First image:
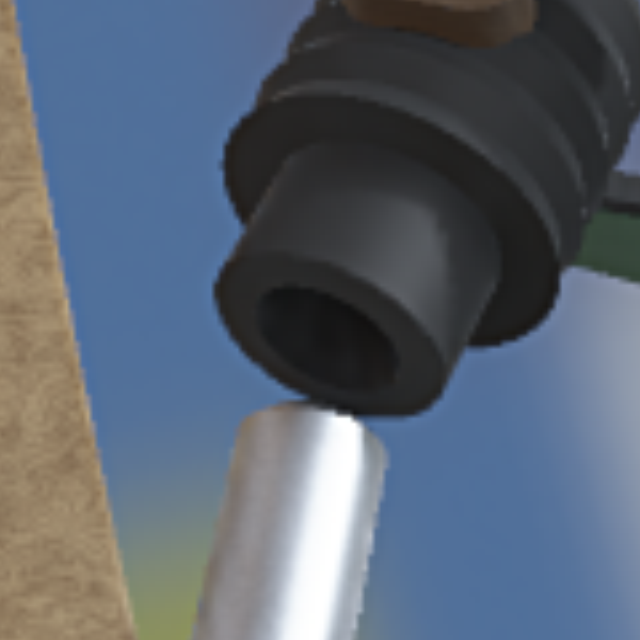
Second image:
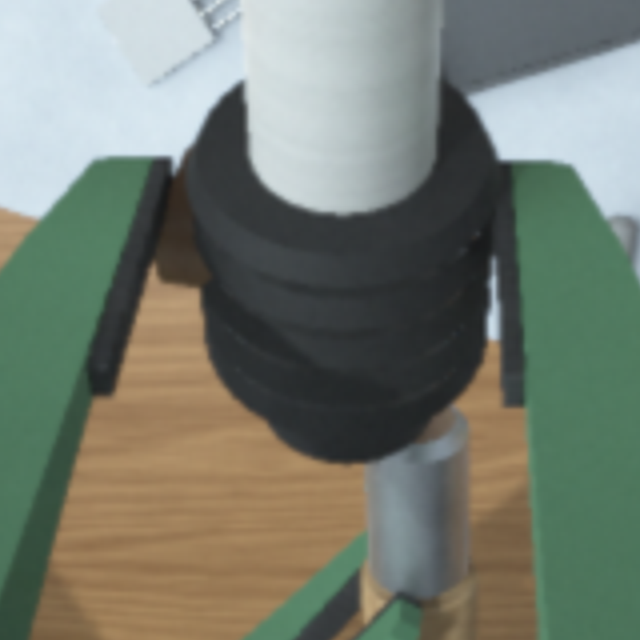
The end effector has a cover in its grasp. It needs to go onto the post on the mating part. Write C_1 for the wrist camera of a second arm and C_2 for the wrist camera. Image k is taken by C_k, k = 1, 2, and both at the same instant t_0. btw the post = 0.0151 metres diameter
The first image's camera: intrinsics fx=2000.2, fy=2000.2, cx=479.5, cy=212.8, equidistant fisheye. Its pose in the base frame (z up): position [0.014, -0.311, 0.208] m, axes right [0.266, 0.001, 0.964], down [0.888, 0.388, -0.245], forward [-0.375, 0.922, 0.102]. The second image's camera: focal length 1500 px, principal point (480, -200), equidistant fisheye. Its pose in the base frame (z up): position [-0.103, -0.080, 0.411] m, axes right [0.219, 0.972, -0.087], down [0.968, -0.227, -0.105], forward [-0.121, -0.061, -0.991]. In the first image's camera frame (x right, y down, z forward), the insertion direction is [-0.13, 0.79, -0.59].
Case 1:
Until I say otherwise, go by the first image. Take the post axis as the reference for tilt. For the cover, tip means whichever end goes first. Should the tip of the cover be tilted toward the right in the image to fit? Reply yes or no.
yes
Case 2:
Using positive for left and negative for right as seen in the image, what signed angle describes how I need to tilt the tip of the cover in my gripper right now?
-14.0°
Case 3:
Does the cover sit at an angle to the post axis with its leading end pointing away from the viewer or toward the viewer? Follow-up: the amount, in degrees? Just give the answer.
toward, 0.4°
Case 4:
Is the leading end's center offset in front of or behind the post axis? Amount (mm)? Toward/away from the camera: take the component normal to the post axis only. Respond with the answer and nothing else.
in front, 9 mm
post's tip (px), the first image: (315, 430)
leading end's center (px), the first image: (326, 340)
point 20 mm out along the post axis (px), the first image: (349, 268)
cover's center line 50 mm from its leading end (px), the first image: (510, 4)
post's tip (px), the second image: (415, 418)
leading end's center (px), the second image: (347, 393)
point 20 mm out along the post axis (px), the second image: (413, 305)
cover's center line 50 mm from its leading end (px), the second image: (342, 135)
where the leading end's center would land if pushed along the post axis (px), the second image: (349, 420)
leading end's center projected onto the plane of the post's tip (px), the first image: (317, 382)
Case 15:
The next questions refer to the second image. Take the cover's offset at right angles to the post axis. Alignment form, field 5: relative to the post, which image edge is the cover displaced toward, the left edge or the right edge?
Left edge
